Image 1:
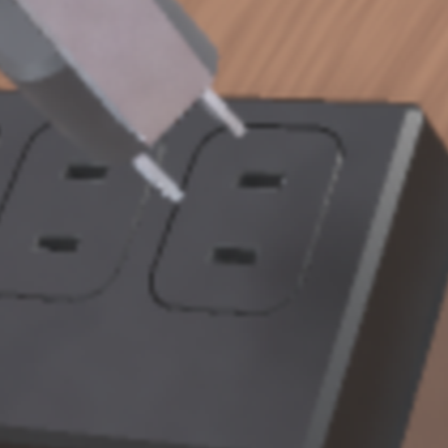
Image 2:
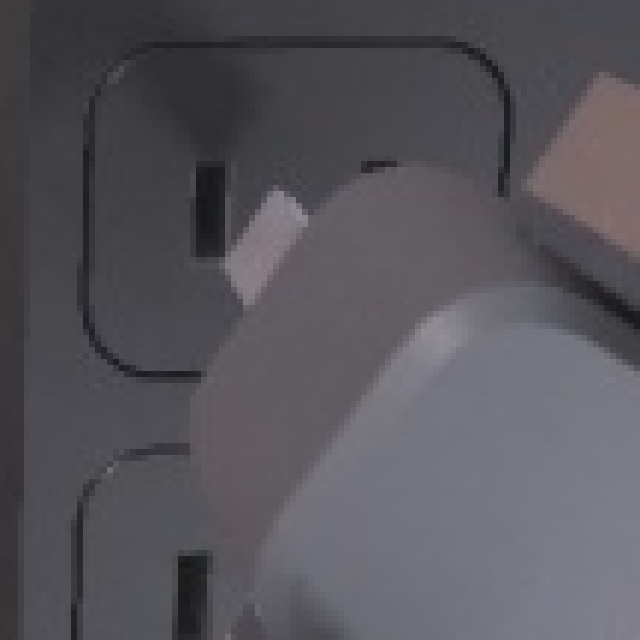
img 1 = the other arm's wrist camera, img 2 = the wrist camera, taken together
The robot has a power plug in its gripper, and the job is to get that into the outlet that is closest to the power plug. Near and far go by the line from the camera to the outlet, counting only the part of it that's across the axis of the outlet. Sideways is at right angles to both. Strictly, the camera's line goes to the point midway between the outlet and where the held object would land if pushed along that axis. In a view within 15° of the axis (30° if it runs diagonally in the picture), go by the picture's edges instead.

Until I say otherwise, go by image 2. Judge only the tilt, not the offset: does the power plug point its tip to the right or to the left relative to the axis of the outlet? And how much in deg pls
1° right
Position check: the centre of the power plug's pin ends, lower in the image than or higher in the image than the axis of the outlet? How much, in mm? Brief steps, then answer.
Tip at (332, 274), outlet at (295, 212)
Gap along the axis ≈ 15.0 mm
Pushed straight in, it lands at (281, 221)
Its miss has a component of 8.2 px toward the bottom of the picture
Scale that way ≈ 13.22 px/mm
Offset = 8.2 / 13.22 = 0.6 mm
So: 0.6 mm lower
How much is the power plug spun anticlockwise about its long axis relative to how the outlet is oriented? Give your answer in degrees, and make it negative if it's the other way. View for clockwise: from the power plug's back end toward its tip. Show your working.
Across its tip, its midline runs from (306, 312) to (359, 236)
Matched to the outlet, that would run from (329, 318) to (336, 230)
So it's rolled about 31° clockwise
So: -31
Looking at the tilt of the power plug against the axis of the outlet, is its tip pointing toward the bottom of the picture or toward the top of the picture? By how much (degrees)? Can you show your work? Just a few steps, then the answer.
Tip at (332, 274)
30 mm back along its center line: (460, 458)
If it were straight, that would be at (472, 418)
The difference has a component of 40.0 px toward the bottom of the picture
At about 17.3 px/mm, that's 40.0 / 17.3 = 2.3 mm
Its back end leans asin(2.3 / 30) = 4° that way, so its tip points toward the top of the picture
So: 4° up
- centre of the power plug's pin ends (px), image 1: (200, 157)
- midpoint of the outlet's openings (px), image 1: (246, 216)
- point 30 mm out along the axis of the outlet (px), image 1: (155, 107)
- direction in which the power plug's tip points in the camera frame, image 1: [0.38, 0.58, 0.73]
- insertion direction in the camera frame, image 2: [-0.06, -0.31, 0.95]
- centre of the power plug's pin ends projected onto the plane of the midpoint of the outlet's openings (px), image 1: (244, 210)
